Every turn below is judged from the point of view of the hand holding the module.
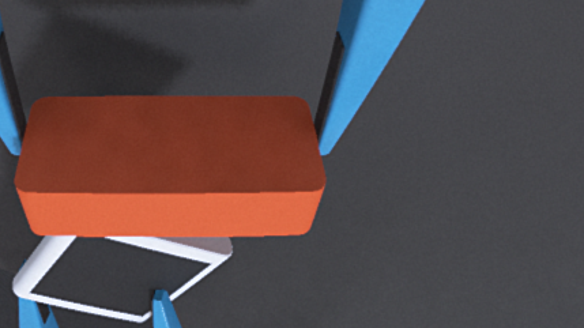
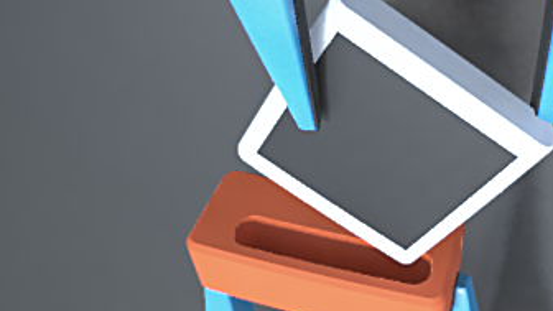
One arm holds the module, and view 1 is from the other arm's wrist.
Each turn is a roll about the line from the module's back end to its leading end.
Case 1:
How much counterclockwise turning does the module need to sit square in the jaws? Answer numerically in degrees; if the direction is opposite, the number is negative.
19
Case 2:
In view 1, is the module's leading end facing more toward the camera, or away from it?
toward
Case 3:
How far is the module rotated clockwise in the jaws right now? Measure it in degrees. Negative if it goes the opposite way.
19
